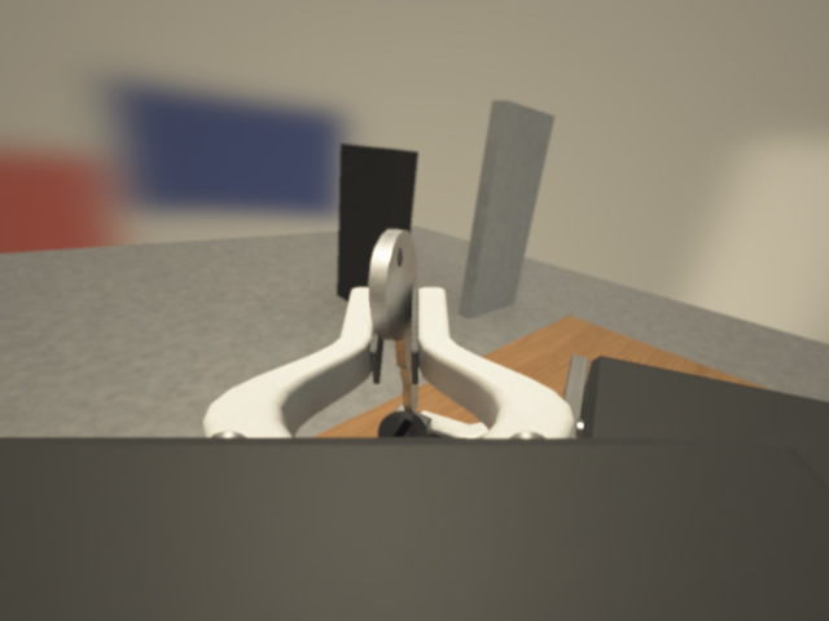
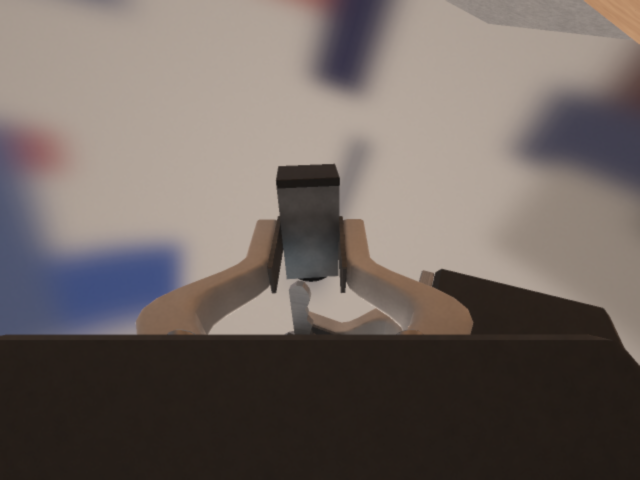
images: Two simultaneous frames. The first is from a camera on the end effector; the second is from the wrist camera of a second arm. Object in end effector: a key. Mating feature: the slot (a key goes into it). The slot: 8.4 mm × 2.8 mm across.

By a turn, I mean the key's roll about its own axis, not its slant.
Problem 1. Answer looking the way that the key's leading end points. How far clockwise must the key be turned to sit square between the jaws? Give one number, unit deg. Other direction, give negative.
-13

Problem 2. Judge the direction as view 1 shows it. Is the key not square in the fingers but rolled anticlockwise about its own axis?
No
